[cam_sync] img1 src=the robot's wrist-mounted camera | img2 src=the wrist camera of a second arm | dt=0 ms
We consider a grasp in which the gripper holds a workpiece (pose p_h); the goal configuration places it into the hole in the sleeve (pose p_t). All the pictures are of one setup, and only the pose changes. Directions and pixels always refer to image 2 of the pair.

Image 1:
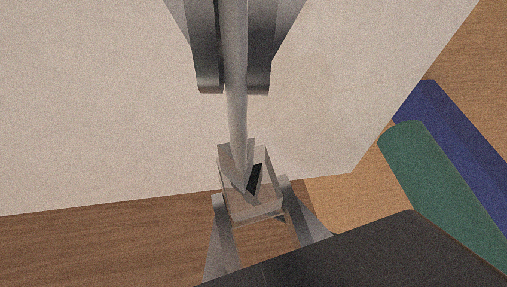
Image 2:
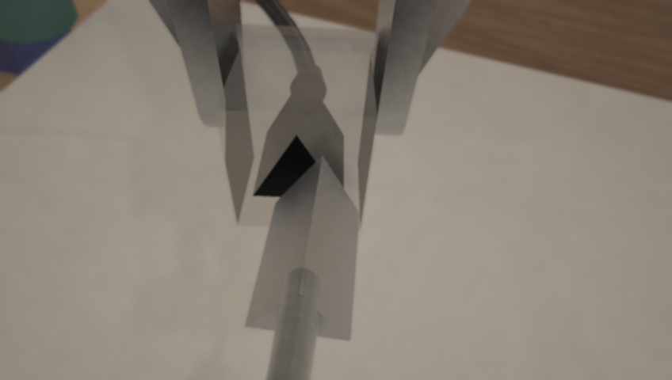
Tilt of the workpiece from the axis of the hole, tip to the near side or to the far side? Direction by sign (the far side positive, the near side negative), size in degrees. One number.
-5
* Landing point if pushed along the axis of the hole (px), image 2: (320, 180)

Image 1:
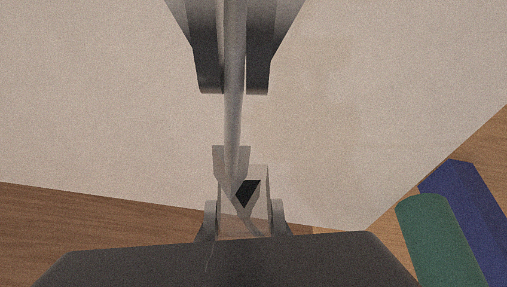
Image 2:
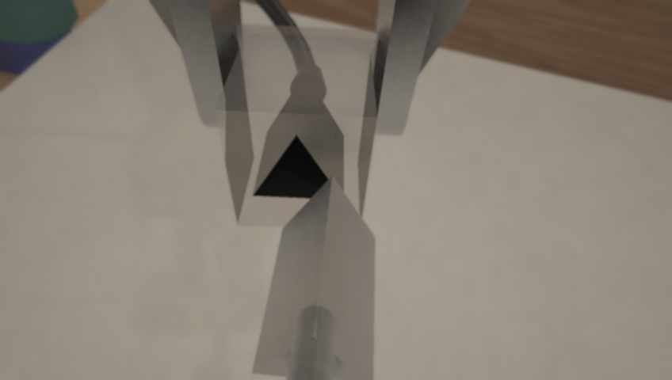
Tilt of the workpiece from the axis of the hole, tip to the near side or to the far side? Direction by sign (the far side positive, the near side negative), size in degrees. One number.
-2
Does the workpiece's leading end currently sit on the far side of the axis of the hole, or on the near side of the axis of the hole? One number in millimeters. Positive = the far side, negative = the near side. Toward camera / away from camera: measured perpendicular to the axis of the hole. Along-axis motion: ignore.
-1.7
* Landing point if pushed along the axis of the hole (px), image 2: (331, 173)
